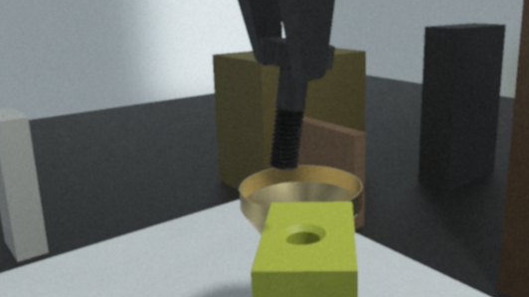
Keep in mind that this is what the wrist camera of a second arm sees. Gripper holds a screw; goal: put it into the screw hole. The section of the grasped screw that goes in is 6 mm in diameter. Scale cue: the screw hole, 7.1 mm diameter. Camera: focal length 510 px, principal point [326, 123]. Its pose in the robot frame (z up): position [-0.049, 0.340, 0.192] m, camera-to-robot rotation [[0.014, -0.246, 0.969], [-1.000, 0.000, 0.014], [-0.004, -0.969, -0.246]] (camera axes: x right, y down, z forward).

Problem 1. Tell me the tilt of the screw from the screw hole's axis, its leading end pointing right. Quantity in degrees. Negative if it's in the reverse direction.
-8
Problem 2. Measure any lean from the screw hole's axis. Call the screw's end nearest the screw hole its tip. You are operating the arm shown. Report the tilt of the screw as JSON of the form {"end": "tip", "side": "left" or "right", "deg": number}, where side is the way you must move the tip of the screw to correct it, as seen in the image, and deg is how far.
{"end": "tip", "side": "right", "deg": 8}
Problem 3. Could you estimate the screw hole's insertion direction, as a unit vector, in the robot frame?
[0.00, -0.01, -1.00]
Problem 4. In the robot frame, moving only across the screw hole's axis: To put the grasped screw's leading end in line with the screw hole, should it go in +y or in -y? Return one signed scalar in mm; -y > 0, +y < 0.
3.5
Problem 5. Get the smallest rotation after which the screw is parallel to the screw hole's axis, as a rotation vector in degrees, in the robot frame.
[-8, -1, 0]
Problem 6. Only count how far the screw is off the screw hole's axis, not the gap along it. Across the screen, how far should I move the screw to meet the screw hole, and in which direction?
3.4 mm to the right
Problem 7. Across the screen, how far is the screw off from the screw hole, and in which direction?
3.4 mm to the left
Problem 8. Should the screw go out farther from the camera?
No
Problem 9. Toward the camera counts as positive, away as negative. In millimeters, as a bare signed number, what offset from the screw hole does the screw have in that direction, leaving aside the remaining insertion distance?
-1.4
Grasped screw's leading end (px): [283, 165]
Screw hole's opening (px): [302, 233]
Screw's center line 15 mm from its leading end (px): [291, 93]
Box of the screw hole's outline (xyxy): [285, 226, 320, 242]
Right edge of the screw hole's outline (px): [320, 233]
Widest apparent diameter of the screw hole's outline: 34 px
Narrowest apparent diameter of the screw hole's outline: 16 px
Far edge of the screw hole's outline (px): [302, 226]
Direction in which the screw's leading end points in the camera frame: [-0.13, 0.97, 0.23]
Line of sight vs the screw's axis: 72°
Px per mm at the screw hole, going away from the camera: 2.2
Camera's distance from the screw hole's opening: 10.8 cm
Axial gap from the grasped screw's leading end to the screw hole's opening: 14.5 mm
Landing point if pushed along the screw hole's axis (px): [286, 231]
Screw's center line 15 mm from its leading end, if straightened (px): [280, 92]
